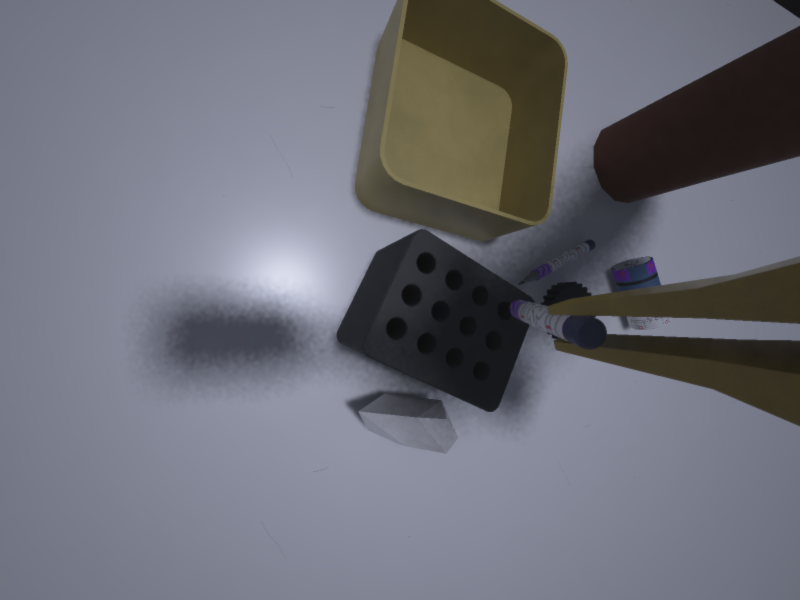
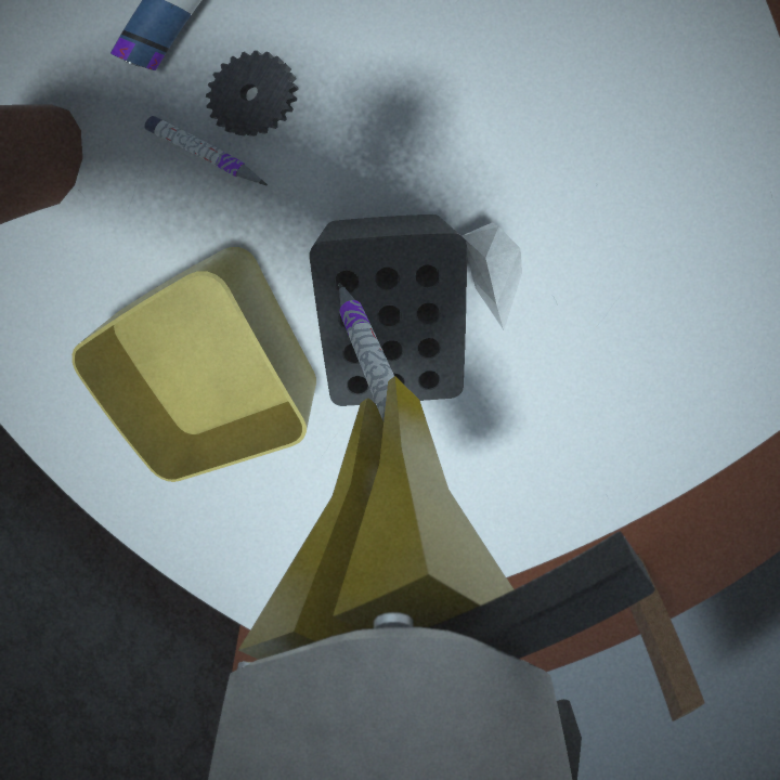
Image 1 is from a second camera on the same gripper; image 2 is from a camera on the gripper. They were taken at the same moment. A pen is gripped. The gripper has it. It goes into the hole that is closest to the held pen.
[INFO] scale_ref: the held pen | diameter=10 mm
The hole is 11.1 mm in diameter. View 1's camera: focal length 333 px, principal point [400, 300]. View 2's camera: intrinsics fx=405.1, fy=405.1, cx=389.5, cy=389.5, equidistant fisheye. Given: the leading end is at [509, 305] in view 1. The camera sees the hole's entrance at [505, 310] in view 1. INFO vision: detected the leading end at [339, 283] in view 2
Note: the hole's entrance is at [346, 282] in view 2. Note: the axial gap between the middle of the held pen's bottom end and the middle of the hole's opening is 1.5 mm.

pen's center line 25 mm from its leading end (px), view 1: [522, 310]
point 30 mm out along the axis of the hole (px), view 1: [545, 311]
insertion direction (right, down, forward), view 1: [-0.37, 0.02, 0.93]
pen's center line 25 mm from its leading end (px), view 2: [353, 316]
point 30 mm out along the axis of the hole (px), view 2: [342, 304]
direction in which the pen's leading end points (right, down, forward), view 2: [-0.33, -0.74, 0.58]
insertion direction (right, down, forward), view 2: [-0.04, -0.54, 0.84]
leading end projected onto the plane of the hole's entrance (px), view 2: [339, 282]
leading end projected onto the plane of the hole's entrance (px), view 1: [507, 305]
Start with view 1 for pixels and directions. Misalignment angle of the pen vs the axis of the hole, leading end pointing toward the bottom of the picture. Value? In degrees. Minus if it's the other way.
-6
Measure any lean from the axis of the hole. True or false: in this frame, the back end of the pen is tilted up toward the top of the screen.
False
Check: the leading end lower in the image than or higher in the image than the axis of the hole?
higher
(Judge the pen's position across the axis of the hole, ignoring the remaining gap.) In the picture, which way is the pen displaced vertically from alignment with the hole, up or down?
Up
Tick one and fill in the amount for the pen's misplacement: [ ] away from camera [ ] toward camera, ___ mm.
Away from camera, 1.3 mm
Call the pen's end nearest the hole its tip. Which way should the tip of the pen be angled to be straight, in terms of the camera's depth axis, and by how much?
Toward the camera, 25°
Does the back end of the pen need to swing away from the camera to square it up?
Yes
